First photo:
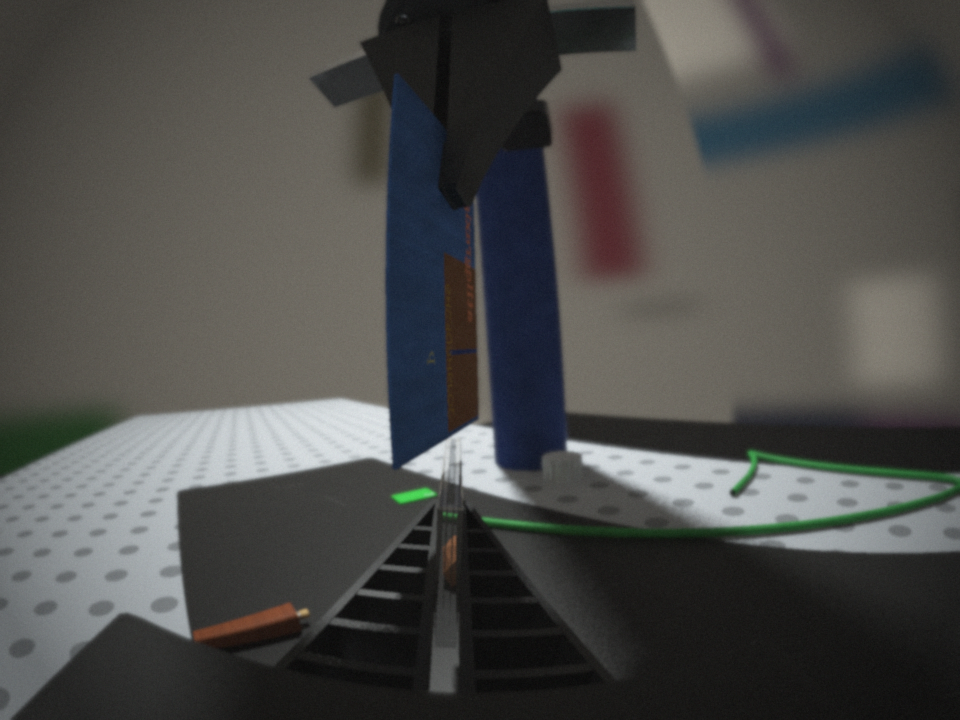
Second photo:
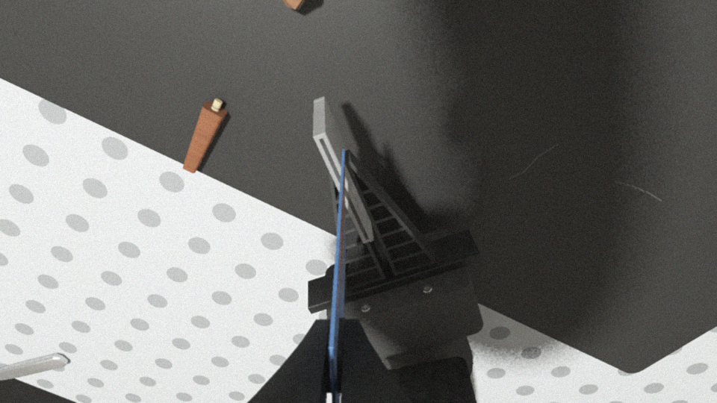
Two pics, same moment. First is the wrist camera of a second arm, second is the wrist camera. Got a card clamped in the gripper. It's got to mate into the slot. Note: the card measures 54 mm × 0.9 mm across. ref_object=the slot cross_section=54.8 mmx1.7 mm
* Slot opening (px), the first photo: [452, 463]
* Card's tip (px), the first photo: [446, 439]
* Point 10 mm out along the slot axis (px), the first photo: [454, 427]
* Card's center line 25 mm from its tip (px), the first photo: [443, 341]
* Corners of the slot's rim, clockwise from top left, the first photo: [451, 439], [456, 439], [454, 503], [446, 502]
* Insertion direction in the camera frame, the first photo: [-0.06, 1.00, 0.04]
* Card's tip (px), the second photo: [344, 207]
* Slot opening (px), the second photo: [346, 193]
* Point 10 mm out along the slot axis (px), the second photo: [347, 207]
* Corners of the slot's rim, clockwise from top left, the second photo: [319, 141], [323, 139], [368, 238], [365, 239]
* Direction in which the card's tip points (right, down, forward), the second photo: [0.00, -0.59, 0.81]
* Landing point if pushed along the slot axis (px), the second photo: [343, 197]
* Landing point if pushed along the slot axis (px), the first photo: [445, 465]

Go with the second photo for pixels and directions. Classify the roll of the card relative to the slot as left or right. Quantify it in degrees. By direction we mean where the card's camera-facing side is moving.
20 deg right

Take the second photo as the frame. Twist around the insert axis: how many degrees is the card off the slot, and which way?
20°, clockwise

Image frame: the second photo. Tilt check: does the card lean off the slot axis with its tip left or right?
Right

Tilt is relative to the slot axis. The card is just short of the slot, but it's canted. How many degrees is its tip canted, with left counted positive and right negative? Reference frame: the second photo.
-5°

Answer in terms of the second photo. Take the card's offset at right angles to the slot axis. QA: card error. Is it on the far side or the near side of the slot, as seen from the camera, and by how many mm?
Far side, 2.1 mm

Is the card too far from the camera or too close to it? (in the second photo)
Too far from the camera, by 2.1 mm.

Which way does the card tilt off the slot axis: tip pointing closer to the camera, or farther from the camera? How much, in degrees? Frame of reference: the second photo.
1 deg closer

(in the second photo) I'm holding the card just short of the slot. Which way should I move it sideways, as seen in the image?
Right.

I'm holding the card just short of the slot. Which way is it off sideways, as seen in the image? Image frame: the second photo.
Left.
